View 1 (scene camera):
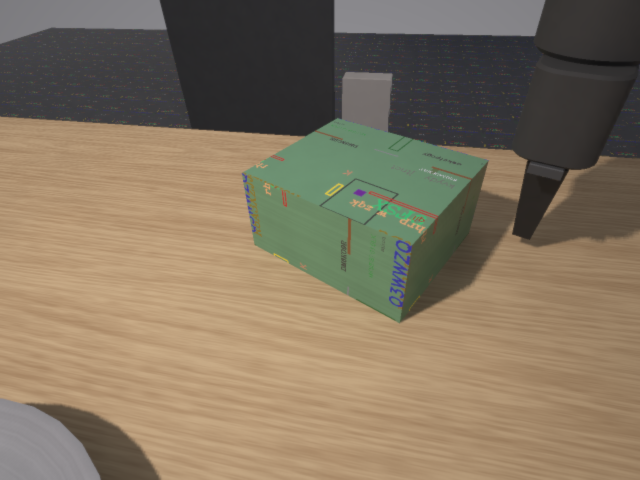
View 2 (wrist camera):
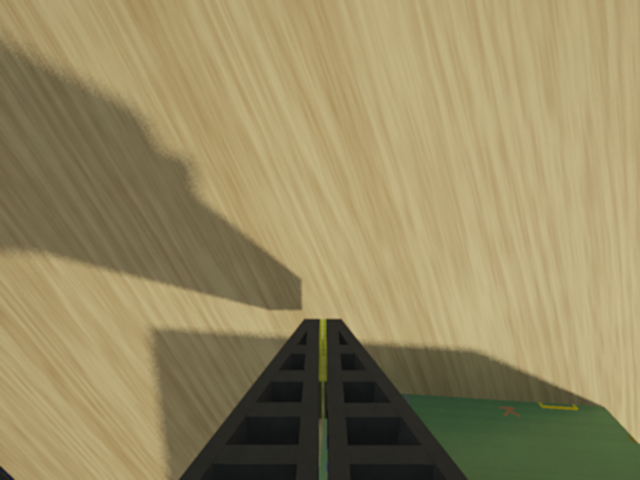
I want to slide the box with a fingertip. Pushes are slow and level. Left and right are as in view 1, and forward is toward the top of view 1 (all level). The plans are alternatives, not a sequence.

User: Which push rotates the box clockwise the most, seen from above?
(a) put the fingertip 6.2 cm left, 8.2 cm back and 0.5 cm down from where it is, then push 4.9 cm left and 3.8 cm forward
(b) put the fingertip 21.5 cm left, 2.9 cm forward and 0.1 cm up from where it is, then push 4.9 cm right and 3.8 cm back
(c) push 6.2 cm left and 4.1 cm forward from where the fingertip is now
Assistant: (a)
